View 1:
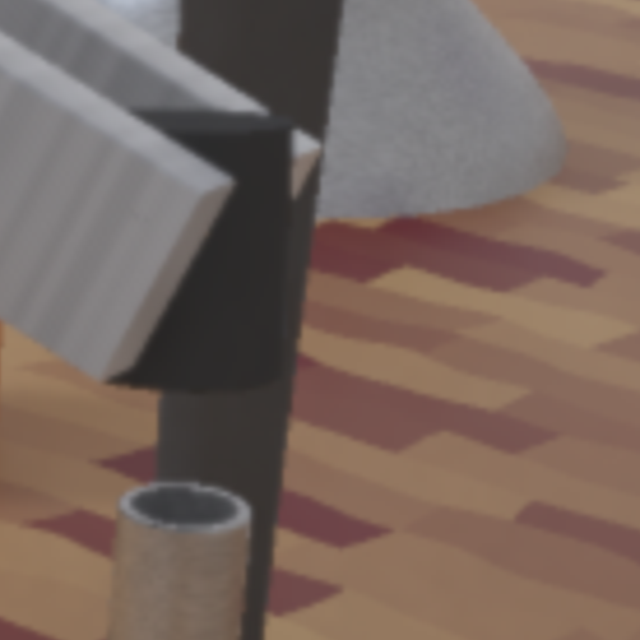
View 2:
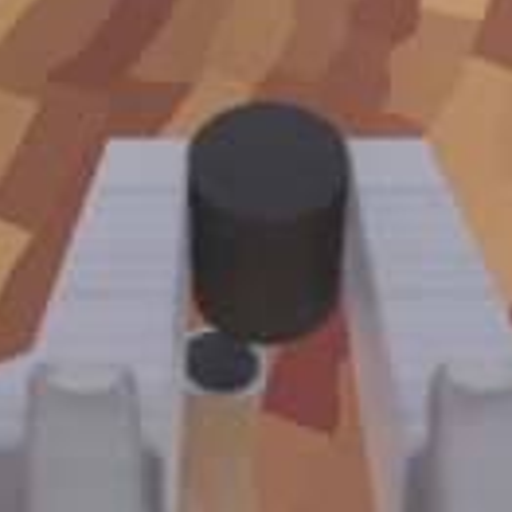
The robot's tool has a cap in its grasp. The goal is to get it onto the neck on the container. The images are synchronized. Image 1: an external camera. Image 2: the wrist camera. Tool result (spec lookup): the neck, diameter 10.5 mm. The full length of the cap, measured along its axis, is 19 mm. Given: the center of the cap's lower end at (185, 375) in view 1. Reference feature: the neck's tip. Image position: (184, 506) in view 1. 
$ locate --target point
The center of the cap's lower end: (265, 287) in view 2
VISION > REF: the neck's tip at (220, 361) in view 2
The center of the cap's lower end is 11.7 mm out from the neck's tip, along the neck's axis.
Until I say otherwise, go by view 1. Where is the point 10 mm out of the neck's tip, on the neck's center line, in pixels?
(195, 384)
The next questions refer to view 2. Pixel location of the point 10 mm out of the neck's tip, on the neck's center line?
(231, 297)
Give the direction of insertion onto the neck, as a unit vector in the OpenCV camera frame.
[-0.12, 0.73, 0.67]
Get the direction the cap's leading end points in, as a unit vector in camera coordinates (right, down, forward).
[0.00, 0.67, 0.74]
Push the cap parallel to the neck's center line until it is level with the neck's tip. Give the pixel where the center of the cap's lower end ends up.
(250, 362)
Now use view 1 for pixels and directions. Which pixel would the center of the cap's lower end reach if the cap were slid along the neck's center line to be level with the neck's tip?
(172, 519)
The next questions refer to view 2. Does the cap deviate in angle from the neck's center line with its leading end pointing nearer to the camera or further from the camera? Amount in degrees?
6° further
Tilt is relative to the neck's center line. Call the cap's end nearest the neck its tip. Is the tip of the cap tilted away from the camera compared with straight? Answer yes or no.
yes
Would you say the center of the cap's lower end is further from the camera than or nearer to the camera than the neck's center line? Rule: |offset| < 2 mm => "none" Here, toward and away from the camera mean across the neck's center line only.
none
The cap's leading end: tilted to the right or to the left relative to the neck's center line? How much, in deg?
6° right
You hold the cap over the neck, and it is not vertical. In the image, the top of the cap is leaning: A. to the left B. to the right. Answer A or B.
A
